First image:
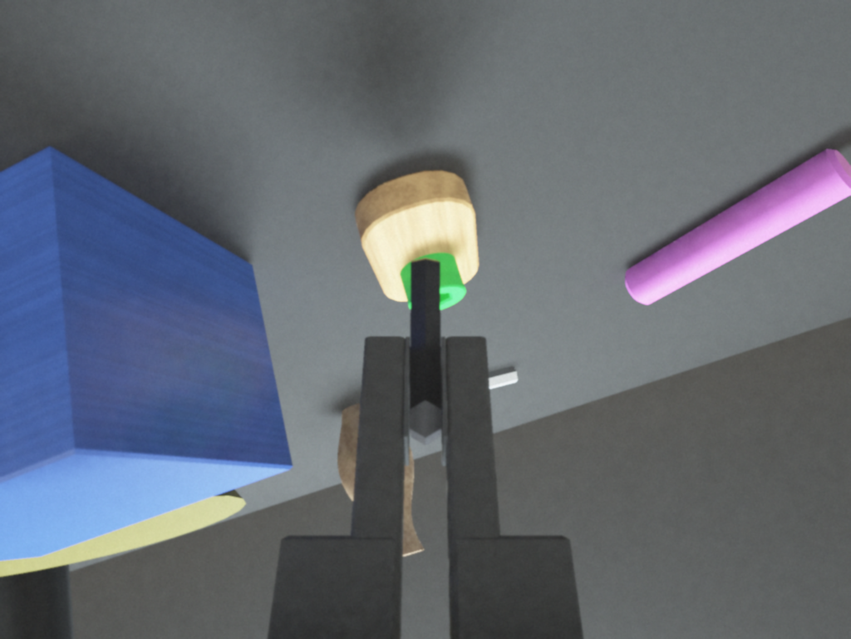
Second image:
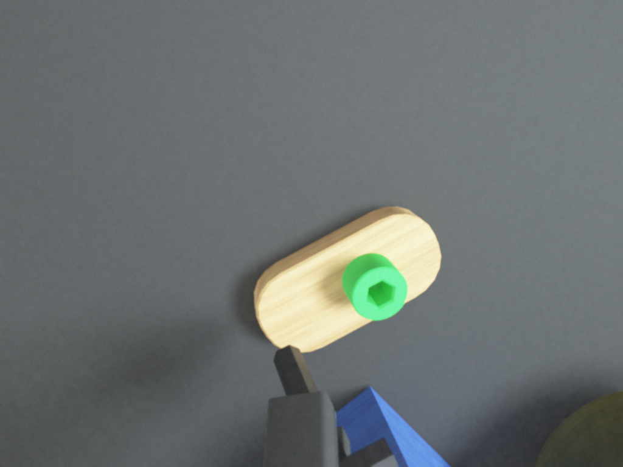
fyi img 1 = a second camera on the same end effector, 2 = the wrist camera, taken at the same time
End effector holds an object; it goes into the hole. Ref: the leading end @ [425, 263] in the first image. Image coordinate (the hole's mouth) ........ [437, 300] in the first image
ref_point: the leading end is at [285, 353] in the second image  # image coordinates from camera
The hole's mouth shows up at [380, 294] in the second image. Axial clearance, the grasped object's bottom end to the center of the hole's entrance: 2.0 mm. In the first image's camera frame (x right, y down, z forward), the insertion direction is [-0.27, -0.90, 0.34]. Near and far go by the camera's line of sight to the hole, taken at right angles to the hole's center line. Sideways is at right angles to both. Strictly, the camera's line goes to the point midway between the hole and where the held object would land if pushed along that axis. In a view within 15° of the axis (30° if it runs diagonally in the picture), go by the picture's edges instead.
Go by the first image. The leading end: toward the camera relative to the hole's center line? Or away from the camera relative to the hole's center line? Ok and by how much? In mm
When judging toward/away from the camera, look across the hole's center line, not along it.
28.8 mm toward

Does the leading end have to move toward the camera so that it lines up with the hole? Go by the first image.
No

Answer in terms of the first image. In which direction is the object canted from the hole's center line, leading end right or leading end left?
Right

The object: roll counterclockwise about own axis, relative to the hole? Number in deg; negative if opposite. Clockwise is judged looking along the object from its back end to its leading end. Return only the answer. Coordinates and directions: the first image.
-6

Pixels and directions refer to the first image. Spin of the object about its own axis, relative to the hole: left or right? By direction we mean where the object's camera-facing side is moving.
Right

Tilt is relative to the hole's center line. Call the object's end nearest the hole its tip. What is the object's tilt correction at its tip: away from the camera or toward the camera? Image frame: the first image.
The tip needs 2° away from the camera.
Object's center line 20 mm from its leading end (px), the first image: [425, 351]
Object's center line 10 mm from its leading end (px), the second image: [298, 384]
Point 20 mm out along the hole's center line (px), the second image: [410, 337]
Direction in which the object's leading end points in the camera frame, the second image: [-0.34, -0.54, 0.77]
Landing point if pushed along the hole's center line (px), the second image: [284, 348]
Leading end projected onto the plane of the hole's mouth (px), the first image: [423, 255]

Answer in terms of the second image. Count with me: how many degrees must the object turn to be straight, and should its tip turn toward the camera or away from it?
16 degrees, away from the camera.

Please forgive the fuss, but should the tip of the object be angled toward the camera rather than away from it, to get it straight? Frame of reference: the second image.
No
